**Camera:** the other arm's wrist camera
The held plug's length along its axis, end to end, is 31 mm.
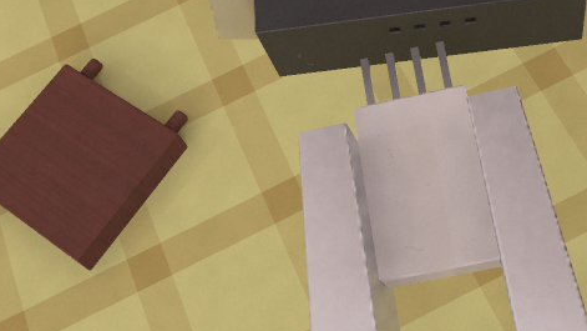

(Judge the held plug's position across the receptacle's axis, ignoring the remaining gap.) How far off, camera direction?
1 mm too close to the camera.

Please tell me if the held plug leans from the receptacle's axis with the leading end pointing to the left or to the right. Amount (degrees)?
4.6 deg left

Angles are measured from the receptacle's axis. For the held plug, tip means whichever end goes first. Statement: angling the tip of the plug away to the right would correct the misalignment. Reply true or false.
true

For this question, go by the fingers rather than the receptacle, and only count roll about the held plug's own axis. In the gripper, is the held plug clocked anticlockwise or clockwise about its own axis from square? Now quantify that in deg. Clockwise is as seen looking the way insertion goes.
0.0 deg

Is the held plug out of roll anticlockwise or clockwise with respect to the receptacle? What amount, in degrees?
3.0 deg anticlockwise

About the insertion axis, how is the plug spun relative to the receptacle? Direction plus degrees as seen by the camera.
CCW 3.0°
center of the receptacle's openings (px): (432, 25)
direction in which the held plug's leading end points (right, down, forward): [-0.14, -0.90, 0.42]
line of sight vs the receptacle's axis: 62.5 deg
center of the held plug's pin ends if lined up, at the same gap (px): (435, 52)
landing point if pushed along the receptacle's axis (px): (399, 25)
